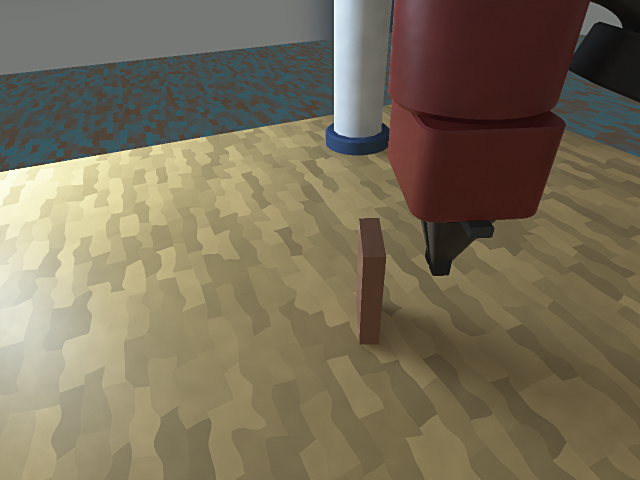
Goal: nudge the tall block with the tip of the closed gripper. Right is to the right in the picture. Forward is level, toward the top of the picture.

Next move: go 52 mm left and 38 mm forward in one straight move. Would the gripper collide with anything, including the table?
Yes.
